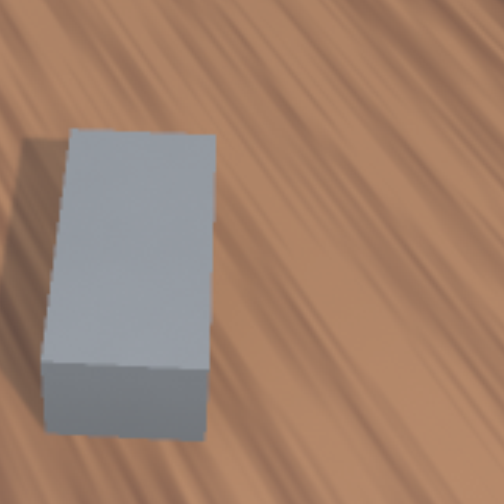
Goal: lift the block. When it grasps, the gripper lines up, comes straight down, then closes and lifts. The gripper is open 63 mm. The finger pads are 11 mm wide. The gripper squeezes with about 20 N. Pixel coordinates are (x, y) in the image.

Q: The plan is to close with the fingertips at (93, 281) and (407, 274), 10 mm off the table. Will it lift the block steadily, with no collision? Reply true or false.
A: false
